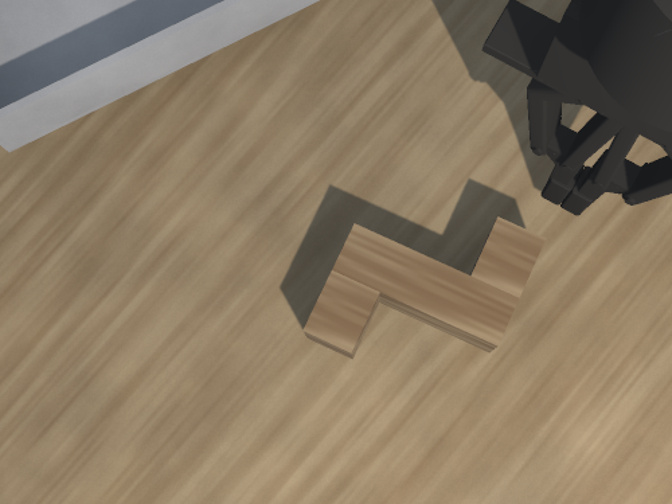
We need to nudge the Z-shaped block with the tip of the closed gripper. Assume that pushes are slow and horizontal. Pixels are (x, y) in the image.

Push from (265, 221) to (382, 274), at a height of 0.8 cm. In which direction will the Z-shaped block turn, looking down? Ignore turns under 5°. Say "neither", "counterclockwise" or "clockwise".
neither

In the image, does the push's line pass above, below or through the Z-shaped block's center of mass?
Through it

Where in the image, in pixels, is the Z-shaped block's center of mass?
(423, 289)

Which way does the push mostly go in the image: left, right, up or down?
right
